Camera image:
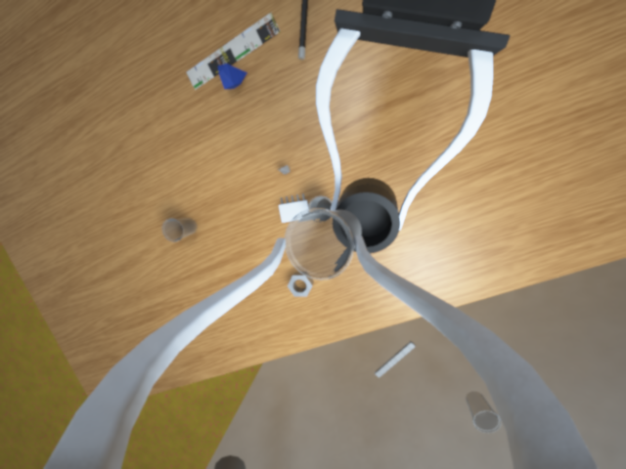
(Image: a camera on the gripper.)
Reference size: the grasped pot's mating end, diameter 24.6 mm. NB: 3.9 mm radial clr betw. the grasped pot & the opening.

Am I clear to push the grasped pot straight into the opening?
No. Tilt the grasped pot's tail end 12° right and 13° farther from the camera, pivoting on its tip. Shift the grasped pot 13.9 mm right. Then slide it straight in.
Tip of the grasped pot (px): x=341, y=230
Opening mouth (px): x=365, y=224
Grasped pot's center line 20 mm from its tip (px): x=330, y=236
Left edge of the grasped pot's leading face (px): x=321, y=225
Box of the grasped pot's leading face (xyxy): [321, 209, 361, 250]
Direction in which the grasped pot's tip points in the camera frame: [0.37, -0.19, 0.91]
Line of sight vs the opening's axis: 24°
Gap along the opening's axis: 13.7 mm
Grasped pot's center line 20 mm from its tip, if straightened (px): x=336, y=246
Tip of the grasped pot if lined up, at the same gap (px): x=364, y=234
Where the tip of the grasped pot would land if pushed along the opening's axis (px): x=343, y=221
